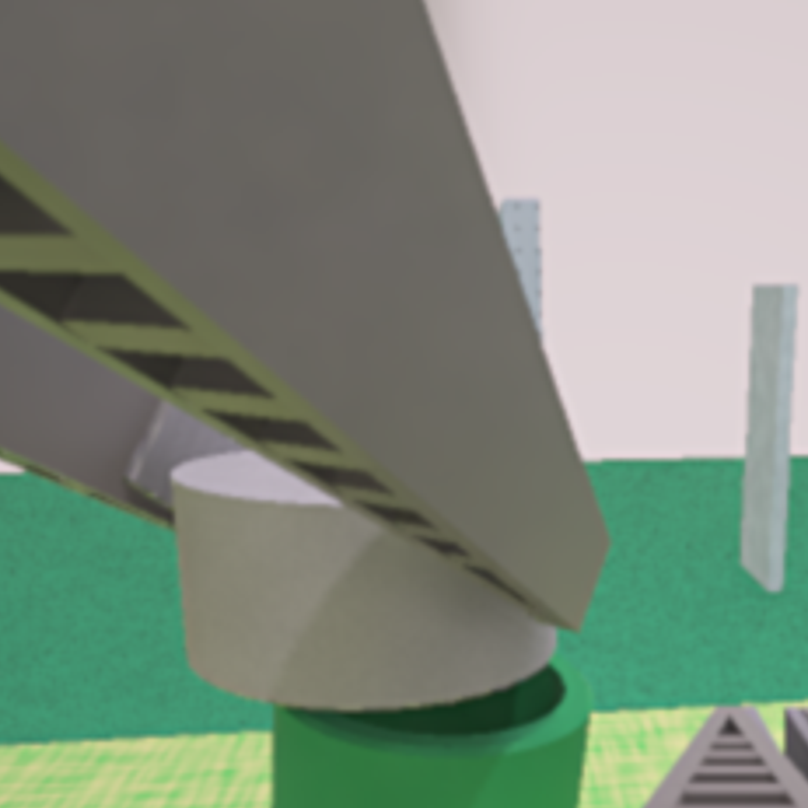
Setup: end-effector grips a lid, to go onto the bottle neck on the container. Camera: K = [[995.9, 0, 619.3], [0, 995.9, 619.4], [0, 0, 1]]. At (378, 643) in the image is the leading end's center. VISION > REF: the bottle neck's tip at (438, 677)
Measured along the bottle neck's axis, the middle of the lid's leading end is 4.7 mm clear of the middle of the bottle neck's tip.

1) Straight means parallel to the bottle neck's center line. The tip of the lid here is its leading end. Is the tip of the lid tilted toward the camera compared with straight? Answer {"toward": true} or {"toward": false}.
{"toward": true}
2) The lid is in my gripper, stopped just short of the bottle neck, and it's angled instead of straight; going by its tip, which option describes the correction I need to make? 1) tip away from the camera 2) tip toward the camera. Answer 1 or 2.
1
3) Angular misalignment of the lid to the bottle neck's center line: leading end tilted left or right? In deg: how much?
right, 4 degrees
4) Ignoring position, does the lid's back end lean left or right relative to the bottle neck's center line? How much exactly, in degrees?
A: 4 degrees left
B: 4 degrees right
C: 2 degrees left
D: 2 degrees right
A
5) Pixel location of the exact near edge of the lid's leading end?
(367, 710)
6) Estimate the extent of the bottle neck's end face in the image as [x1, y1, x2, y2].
[279, 623, 587, 747]
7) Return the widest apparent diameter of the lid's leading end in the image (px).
365 px
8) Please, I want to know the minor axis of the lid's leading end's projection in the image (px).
114 px
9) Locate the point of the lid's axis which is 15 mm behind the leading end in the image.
(375, 534)
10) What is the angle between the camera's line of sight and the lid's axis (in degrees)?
72 degrees
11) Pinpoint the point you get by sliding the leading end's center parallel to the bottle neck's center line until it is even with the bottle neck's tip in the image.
(376, 675)
